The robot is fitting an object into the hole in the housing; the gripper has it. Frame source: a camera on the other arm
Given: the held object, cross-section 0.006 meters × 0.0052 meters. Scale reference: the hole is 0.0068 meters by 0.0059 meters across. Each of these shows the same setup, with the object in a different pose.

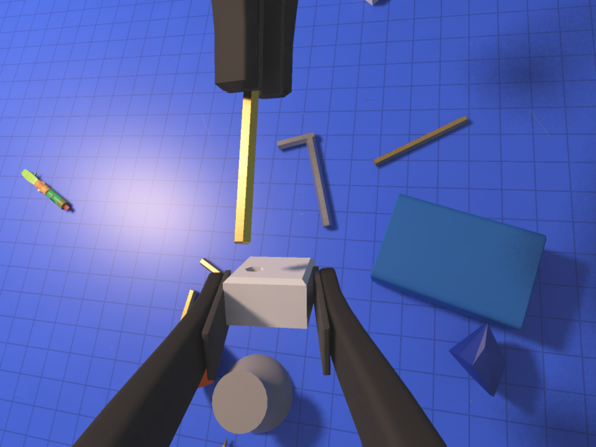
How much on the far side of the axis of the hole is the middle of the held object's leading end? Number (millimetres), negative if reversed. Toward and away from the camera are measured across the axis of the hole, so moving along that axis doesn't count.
-6

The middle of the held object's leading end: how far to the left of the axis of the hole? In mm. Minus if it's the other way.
4

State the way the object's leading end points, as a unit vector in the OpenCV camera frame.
[-0.04, 0.99, -0.16]

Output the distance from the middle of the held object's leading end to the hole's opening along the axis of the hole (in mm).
11 mm

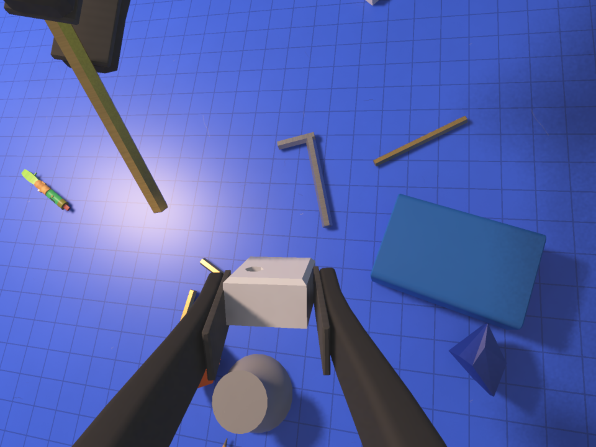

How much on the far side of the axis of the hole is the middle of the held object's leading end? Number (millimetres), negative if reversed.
12

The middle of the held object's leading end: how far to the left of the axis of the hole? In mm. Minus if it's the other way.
31

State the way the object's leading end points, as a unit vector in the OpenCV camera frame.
[0.22, 0.77, 0.59]

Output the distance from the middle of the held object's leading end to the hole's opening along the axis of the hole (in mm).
21 mm

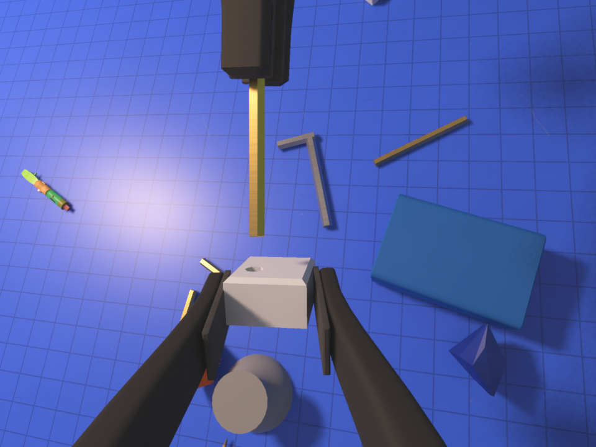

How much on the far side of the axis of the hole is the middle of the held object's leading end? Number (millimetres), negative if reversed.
0

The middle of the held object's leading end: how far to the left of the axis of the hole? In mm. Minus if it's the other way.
-1

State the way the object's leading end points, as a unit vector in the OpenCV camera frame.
[0.00, 1.00, 0.04]

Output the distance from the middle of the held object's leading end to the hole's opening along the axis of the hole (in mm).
12 mm

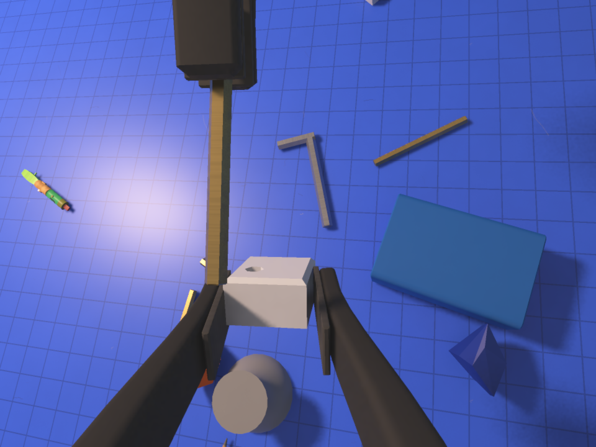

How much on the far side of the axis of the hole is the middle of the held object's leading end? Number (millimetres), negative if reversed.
-32

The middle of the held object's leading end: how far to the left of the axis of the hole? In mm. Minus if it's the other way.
11

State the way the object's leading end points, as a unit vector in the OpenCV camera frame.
[-0.02, 1.00, -0.03]

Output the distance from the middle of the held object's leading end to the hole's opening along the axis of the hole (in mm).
6 mm

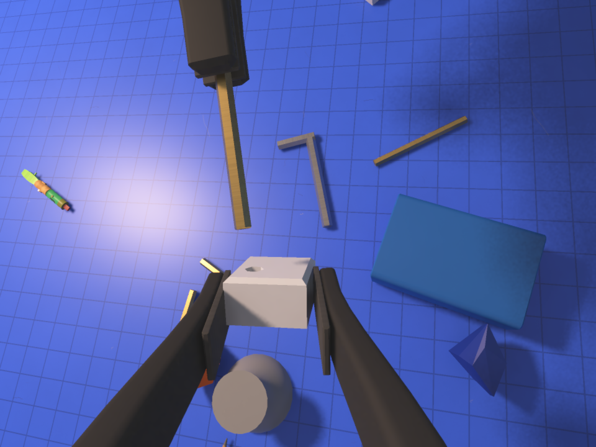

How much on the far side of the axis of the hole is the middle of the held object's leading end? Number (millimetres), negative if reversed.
-1

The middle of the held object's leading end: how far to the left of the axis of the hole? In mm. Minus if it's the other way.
3

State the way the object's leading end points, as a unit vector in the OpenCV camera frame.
[0.14, 0.99, -0.04]

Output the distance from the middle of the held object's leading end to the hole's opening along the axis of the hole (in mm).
14 mm

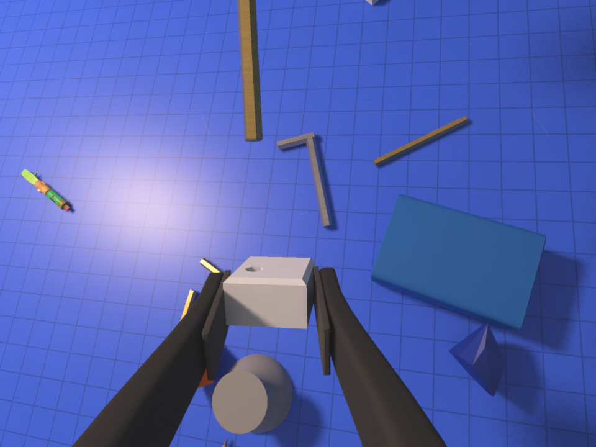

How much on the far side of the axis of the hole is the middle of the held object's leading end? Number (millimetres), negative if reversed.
-4

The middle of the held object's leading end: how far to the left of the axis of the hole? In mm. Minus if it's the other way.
-1

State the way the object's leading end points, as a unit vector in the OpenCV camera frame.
[0.04, 1.00, 0.08]

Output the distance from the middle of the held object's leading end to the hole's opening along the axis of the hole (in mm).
44 mm

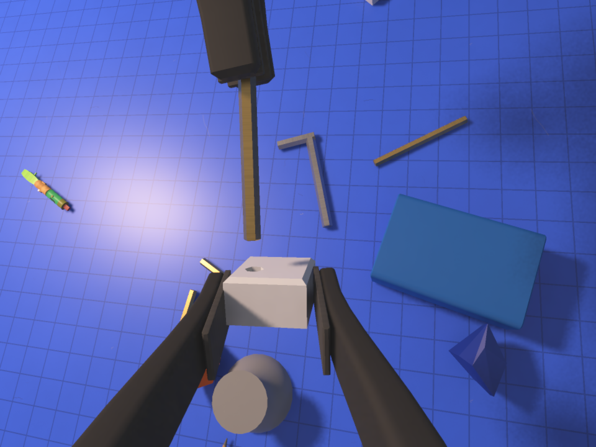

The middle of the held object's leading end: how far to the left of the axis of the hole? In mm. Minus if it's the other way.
0

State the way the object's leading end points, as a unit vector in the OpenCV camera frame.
[0.02, 0.99, 0.12]

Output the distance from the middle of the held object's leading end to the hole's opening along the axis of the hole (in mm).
10 mm

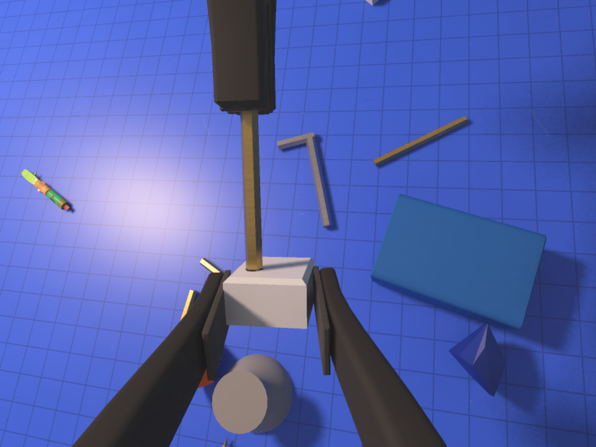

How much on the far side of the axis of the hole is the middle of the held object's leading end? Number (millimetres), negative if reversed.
0

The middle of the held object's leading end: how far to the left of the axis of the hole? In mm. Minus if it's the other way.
0

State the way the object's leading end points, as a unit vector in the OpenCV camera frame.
[0.01, 0.99, 0.16]

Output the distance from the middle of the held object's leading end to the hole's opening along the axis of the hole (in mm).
0 mm
